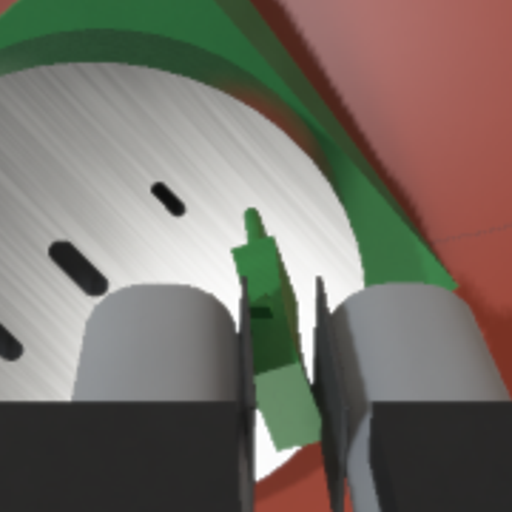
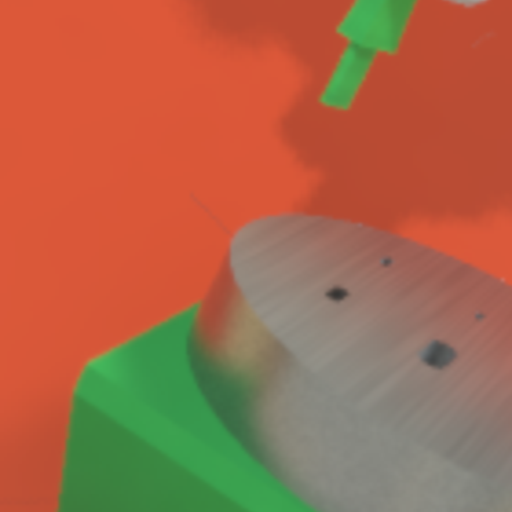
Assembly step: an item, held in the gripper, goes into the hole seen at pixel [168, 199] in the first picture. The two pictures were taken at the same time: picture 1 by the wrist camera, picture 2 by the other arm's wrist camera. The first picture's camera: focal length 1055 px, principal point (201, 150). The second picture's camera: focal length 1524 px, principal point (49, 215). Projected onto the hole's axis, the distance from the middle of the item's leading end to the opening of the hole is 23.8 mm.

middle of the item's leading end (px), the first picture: (256, 227)
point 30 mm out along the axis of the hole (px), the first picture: (160, 318)
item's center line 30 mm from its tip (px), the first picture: (286, 404)
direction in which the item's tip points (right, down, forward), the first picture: [-0.04, -0.43, 0.90]
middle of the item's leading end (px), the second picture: (333, 104)
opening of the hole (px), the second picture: (337, 293)
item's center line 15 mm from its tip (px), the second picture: (383, 8)
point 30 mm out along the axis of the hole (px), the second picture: (433, 110)
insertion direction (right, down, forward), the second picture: [-0.36, 0.85, 0.39]
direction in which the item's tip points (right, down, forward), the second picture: [-0.39, 0.86, 0.34]
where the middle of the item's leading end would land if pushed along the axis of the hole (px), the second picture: (263, 246)
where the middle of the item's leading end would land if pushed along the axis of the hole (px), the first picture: (247, 145)
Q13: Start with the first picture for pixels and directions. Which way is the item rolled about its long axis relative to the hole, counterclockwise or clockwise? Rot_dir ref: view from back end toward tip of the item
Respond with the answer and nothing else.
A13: clockwise
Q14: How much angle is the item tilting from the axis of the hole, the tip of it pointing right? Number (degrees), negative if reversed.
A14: -2
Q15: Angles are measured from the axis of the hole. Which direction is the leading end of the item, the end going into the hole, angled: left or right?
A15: left
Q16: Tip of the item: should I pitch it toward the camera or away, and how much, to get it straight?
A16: Away, 3°
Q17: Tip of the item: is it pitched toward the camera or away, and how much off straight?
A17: Toward, 3°
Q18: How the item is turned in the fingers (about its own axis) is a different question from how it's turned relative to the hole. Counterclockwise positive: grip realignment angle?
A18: -19°
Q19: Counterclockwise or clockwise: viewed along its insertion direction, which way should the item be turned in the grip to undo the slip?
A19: It should be turned clockwise in the grip.
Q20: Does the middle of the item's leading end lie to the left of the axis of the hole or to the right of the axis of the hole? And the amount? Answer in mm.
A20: right, 10.5 mm
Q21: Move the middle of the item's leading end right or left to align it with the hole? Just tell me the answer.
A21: left
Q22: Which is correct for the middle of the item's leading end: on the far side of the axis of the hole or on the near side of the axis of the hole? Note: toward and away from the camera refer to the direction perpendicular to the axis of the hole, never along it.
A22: near side
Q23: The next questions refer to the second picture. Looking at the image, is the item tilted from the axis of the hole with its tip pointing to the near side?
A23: yes
